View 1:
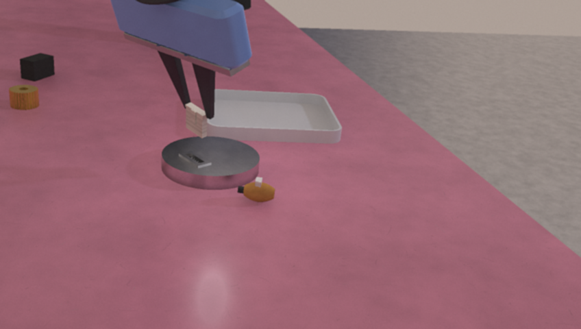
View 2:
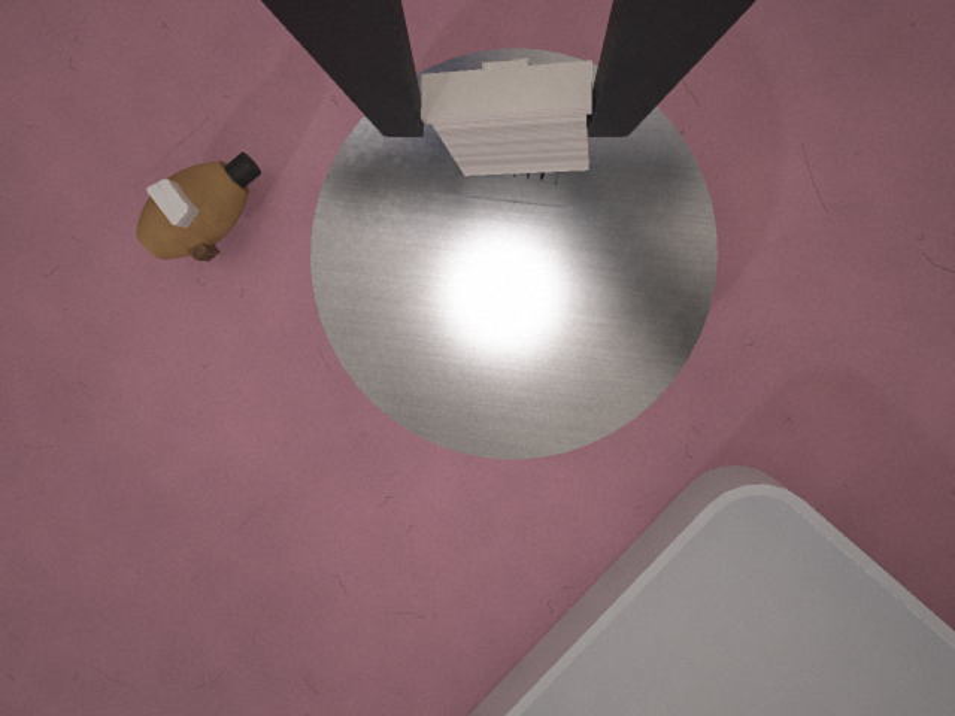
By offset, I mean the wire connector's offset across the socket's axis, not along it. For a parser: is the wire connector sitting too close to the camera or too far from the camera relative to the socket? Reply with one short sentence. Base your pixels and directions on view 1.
It is too far from the camera.
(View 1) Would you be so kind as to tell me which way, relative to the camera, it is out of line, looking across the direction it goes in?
Away from the camera
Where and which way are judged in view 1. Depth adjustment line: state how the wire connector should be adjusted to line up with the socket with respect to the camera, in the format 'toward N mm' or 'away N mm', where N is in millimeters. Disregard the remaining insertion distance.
toward 4.7 mm
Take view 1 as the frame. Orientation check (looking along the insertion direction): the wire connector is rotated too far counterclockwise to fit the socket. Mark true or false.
True
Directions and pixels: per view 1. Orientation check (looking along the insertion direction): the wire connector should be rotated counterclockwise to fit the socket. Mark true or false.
False
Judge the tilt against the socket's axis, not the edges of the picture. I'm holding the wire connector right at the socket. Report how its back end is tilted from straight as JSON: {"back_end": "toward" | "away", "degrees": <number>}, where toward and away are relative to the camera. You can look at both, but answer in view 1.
{"back_end": "toward", "degrees": 12}
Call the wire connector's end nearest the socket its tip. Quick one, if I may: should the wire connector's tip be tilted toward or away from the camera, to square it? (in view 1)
Toward
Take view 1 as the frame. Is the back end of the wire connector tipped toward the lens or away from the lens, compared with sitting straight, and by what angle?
Toward the lens, 12°
